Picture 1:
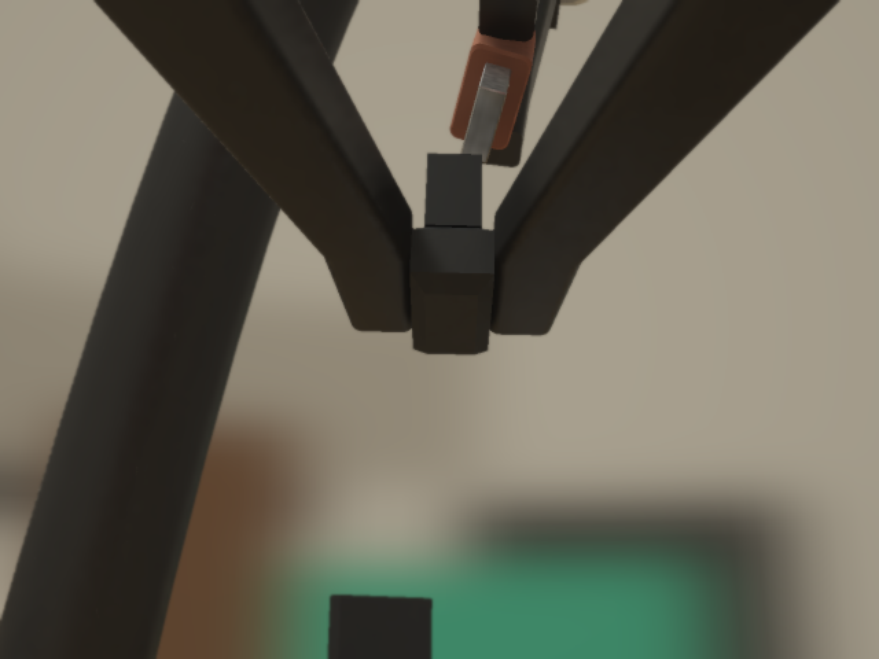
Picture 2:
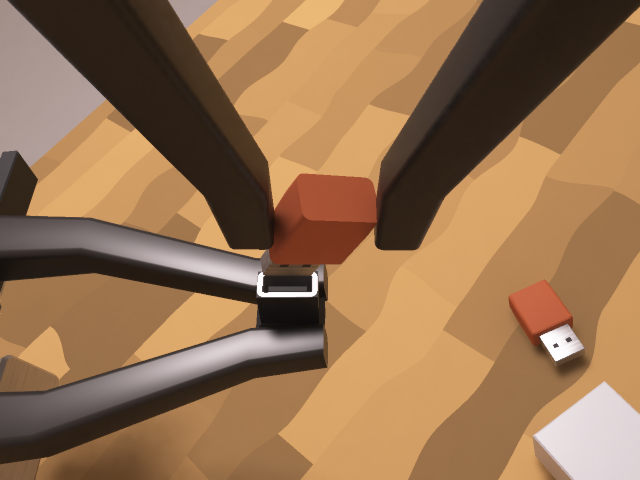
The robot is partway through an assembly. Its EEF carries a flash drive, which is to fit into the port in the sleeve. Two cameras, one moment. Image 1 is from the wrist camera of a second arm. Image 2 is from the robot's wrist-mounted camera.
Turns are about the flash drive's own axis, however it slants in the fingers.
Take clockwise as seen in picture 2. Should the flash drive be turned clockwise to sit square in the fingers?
yes
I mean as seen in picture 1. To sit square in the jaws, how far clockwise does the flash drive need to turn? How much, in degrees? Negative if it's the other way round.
-10.3
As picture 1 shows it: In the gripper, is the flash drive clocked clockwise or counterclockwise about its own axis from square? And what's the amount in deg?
clockwise, 10.3°
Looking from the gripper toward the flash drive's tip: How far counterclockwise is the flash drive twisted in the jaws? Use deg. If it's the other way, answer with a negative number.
+10.3
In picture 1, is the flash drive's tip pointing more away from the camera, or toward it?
toward
